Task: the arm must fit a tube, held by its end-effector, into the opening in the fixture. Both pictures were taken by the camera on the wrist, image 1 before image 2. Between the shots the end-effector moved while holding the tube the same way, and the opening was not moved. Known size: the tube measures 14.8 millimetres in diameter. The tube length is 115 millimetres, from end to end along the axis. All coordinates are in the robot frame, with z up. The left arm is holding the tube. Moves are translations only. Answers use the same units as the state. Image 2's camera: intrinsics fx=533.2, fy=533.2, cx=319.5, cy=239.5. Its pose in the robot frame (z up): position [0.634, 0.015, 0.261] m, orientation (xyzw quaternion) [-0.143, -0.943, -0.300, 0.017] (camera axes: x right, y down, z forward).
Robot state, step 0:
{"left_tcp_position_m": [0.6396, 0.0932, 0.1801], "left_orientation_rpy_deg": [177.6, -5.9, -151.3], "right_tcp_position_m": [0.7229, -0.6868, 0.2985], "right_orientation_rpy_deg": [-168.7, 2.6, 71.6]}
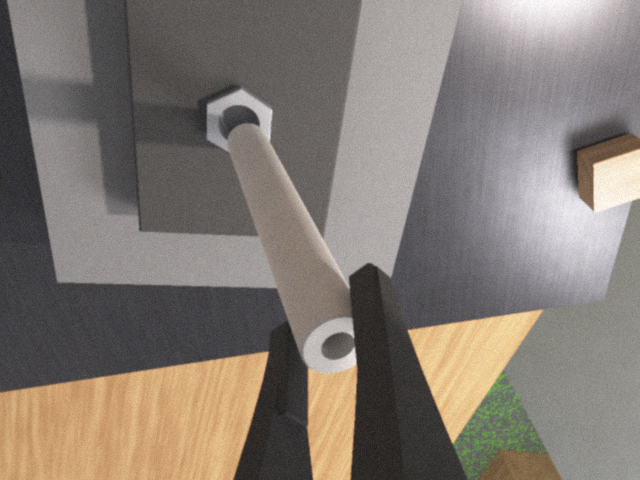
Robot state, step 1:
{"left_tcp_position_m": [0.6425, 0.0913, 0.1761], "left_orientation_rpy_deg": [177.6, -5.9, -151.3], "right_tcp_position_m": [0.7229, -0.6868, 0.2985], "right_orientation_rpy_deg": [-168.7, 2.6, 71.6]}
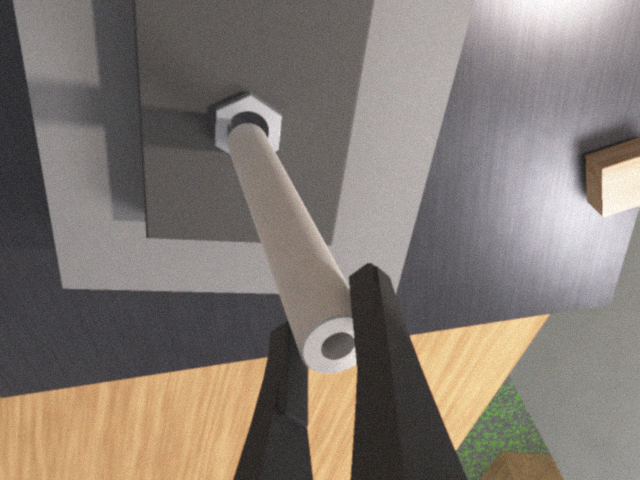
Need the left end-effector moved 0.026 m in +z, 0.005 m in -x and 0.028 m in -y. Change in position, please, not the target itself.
[-0.0050, -0.0280, 0.0260]
